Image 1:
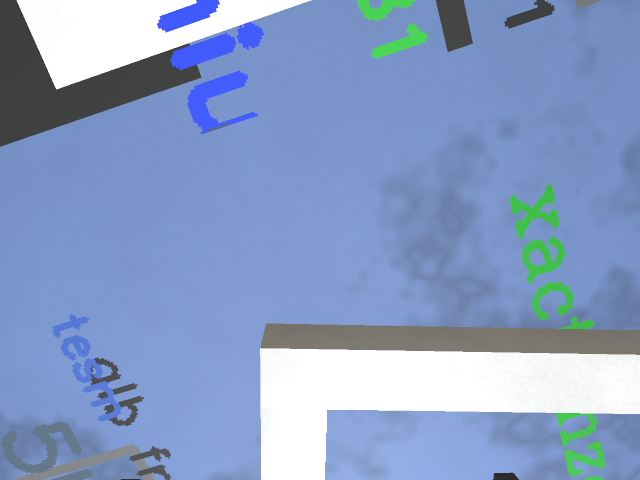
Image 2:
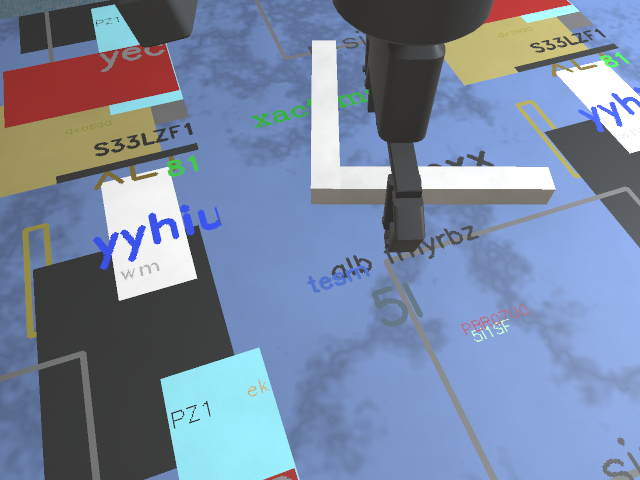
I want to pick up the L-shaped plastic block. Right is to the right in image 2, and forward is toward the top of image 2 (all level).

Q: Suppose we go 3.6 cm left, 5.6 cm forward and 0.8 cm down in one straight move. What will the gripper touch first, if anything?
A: The L-shaped plastic block
